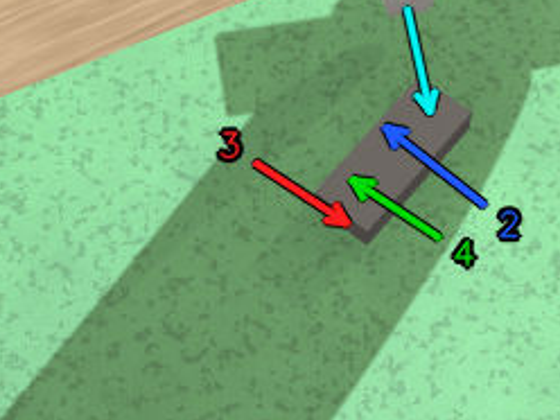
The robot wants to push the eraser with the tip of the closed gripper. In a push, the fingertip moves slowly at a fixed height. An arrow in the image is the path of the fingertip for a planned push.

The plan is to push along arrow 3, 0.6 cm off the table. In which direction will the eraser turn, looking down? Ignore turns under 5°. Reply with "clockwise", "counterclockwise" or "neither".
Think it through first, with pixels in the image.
The push goes from [256, 163] to [346, 222].
In the image, it goes mostly right.
The center of mass is at [393, 159].
The push's line passes below the center of mass.
Pushing right, below the center of mass, turns it counterclockwise.
Answer: counterclockwise
